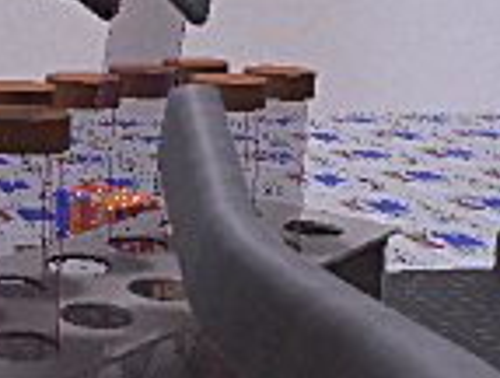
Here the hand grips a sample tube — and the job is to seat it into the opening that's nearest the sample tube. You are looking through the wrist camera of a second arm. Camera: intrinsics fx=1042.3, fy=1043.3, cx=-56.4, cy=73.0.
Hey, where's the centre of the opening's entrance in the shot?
(96, 315)

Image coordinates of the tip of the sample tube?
(108, 242)

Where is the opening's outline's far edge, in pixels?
(97, 302)

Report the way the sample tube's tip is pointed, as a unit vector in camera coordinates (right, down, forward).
[-0.14, 0.97, 0.20]

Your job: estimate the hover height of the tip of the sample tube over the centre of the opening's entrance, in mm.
20

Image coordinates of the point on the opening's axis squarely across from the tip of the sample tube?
(99, 243)

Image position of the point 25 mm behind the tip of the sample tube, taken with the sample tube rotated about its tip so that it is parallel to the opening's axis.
(111, 149)

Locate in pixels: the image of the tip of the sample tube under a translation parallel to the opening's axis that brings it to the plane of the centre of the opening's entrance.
(106, 314)

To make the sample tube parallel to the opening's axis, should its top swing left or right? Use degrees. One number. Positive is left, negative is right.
8

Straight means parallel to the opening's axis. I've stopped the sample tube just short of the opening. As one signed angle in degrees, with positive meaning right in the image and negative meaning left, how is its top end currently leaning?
8°

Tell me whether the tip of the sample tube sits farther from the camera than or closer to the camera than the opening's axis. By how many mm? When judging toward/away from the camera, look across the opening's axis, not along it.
Can't tell exactly from this view: probably between 2 mm closer and 10 mm farther. A closer look or another angle would help.
